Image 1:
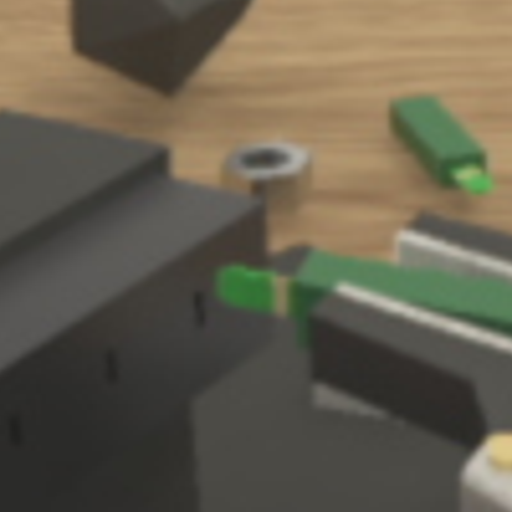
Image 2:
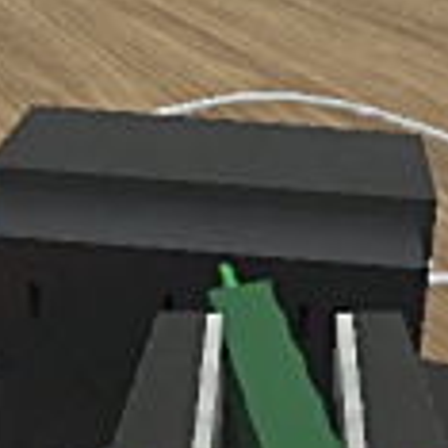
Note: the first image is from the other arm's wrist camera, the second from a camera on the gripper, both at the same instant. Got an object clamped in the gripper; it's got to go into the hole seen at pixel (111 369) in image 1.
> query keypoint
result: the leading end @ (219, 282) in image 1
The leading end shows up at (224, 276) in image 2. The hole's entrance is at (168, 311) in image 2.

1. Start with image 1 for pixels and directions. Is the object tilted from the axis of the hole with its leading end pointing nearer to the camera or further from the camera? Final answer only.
Nearer
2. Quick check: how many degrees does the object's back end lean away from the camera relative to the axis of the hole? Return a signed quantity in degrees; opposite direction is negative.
15
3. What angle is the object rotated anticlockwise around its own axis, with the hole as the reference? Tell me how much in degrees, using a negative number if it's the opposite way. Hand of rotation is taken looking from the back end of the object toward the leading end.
8
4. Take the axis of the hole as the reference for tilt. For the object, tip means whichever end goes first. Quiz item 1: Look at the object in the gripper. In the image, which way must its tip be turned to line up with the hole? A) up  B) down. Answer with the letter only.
A
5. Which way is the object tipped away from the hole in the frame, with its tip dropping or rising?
dropping
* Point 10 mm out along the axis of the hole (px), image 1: (177, 389)
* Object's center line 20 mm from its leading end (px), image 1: (381, 312)
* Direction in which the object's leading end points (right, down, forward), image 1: [-0.94, -0.19, 0.30]
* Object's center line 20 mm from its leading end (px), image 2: (259, 370)
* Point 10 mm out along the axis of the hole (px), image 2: (158, 348)
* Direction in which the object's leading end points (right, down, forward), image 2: [-0.23, -0.37, 0.90]
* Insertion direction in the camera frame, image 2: [0.04, -0.30, 0.95]
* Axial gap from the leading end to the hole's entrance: 11.4 mm
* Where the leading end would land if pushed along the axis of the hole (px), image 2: (231, 239)
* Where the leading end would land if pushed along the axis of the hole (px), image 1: (143, 262)
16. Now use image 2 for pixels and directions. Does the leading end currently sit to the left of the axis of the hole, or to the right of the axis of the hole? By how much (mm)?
5.8 mm right
